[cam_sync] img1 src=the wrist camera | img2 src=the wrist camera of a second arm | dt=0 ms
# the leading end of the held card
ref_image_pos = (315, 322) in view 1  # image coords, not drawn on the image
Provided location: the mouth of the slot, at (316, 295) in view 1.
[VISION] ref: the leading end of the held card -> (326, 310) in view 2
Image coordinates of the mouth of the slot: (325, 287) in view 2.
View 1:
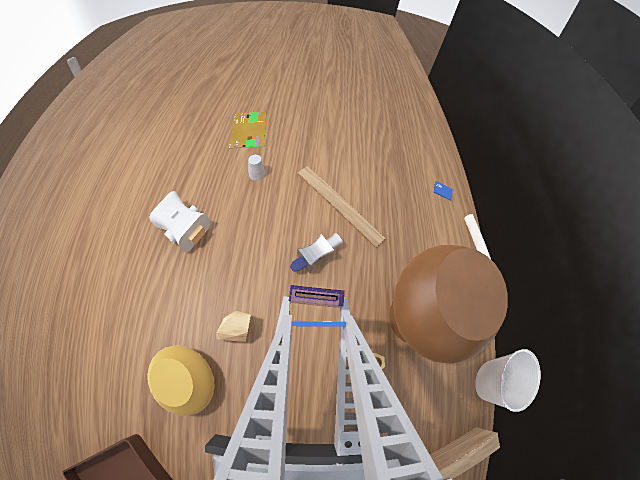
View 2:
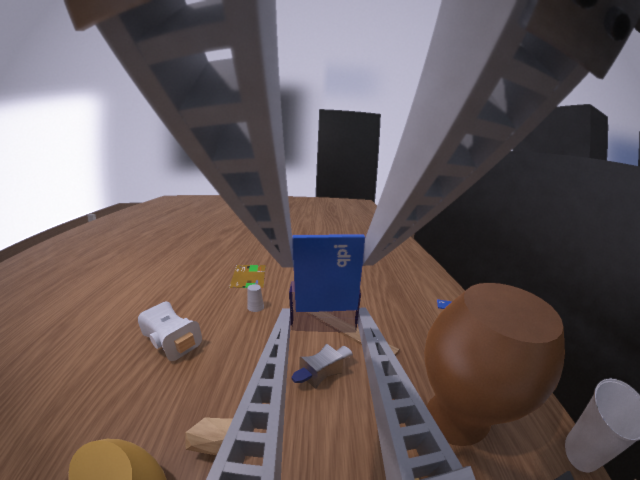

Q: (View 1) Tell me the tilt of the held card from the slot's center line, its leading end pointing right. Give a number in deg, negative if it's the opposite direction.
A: 0
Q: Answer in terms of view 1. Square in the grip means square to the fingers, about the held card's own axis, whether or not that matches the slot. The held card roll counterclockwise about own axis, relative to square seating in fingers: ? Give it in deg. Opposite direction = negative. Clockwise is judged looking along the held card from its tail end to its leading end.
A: 0
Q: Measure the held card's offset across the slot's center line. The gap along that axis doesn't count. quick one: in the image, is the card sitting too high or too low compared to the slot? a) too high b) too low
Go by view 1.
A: b
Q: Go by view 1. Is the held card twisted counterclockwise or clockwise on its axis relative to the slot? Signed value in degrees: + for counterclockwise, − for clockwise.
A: 5
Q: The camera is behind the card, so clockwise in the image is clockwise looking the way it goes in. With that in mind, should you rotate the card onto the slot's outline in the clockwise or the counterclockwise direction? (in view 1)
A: Rotate it in the clockwise direction.
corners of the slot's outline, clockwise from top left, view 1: (295, 291), (338, 295), (338, 300), (294, 295)
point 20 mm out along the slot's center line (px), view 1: (318, 292)
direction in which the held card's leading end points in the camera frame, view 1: [-0.06, 0.29, 0.95]
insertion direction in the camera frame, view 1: [-0.06, 0.29, 0.96]
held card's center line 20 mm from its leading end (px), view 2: (328, 266)
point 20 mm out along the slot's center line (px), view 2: (326, 247)
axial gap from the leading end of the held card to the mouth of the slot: 0 mm
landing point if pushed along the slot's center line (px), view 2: (326, 310)
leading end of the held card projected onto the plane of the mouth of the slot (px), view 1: (315, 322)
